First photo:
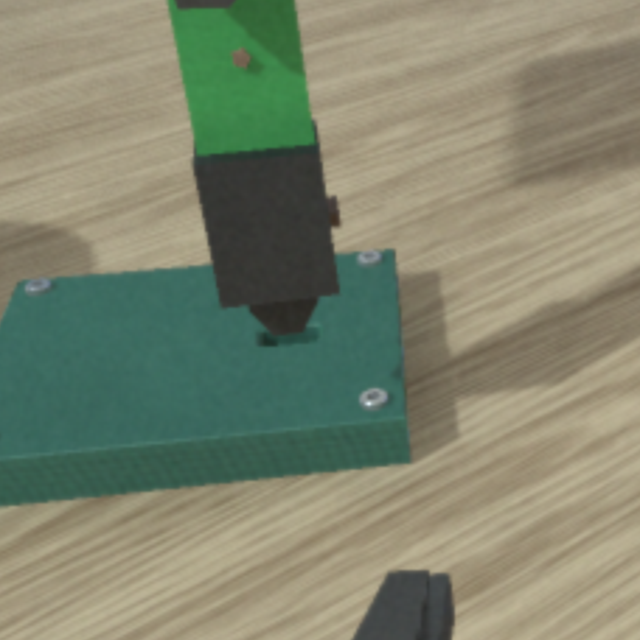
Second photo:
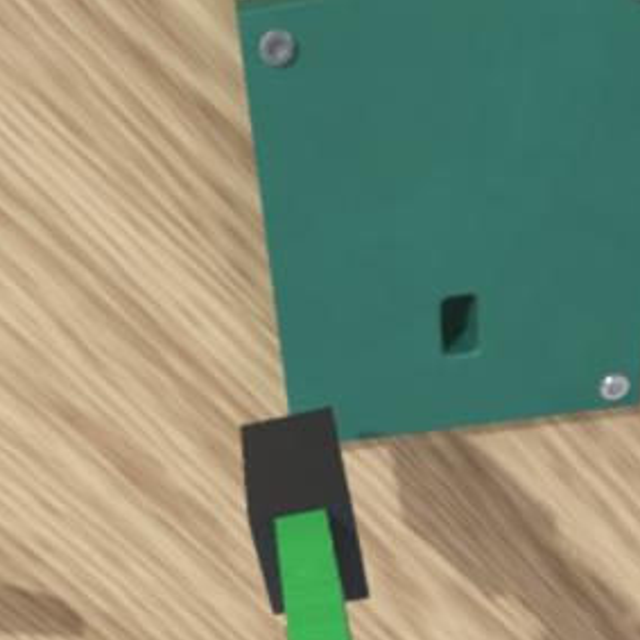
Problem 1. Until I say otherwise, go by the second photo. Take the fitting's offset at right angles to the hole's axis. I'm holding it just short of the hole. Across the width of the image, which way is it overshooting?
To the left.

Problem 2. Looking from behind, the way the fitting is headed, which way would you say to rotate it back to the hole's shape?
Clockwise.

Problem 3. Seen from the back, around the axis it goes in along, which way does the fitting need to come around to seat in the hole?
Clockwise

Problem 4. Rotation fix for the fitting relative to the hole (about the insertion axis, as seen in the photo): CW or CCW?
CW

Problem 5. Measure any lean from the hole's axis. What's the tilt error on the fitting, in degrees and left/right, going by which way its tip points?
2° left

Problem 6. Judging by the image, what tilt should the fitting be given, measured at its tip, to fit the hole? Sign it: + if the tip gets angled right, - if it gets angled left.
2°

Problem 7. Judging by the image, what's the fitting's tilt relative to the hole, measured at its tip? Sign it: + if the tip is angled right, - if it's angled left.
-2°
